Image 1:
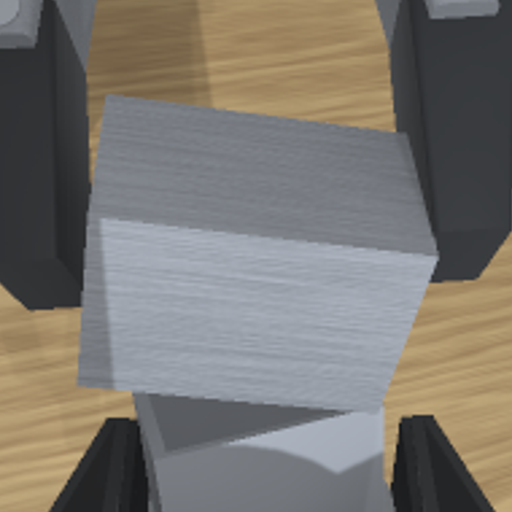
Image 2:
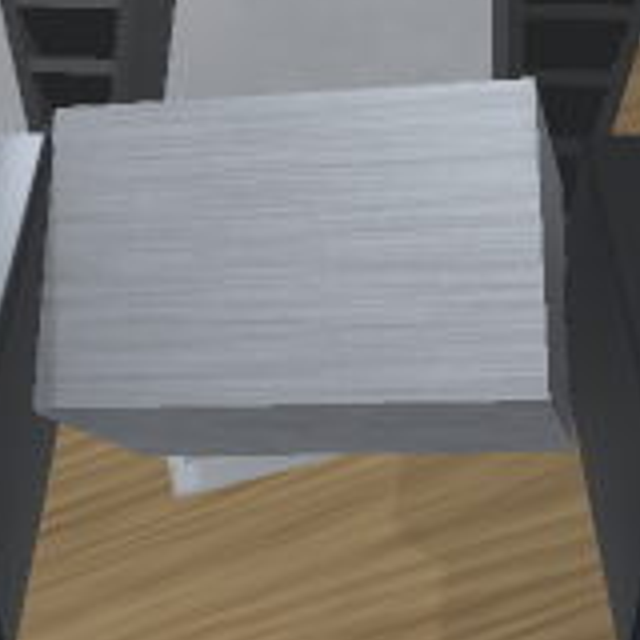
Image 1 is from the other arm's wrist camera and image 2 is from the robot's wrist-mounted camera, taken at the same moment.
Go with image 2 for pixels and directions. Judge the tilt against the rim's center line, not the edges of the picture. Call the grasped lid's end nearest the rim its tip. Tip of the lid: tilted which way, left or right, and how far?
13° to the right

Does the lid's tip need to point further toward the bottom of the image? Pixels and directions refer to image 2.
No

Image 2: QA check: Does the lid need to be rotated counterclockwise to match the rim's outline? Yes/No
Yes

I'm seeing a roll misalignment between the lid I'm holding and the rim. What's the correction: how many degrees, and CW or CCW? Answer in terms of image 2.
14° CCW

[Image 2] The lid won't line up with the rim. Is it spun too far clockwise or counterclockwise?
It's spun 14° too far clockwise.

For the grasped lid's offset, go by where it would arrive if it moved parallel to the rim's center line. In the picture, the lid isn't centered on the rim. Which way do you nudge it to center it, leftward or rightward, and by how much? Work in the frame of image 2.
Leftward, 2.3 mm

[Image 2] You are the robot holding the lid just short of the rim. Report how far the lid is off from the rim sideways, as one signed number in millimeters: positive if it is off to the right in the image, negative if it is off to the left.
+2.3 mm
